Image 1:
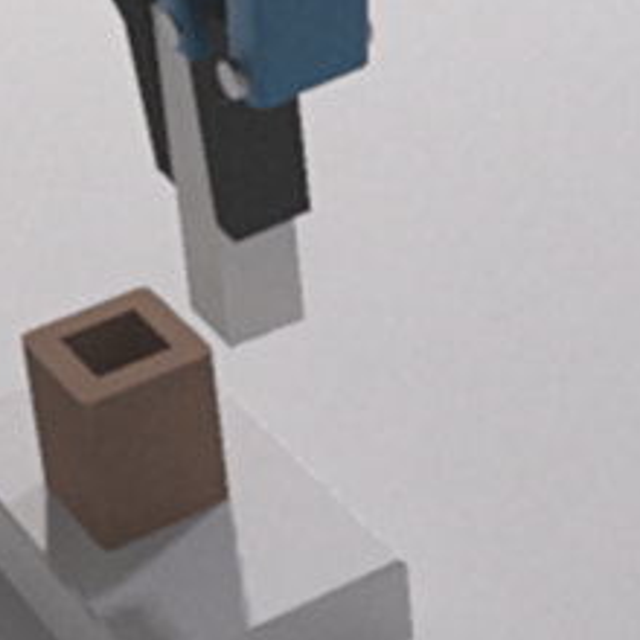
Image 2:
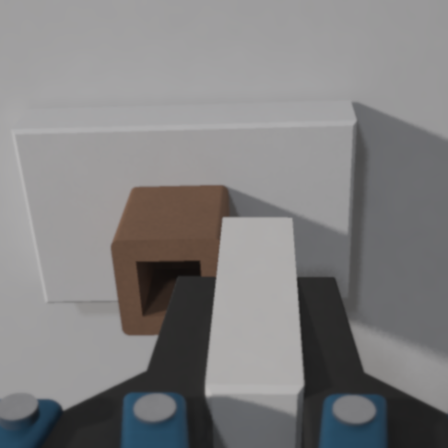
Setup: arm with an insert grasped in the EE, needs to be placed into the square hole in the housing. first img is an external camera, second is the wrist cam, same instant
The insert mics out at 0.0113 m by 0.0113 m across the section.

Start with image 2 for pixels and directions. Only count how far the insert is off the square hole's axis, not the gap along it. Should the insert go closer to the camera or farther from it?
Farther
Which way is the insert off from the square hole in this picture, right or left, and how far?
Right, 14.4 mm
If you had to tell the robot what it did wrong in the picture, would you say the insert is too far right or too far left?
I'd say it's too far right.
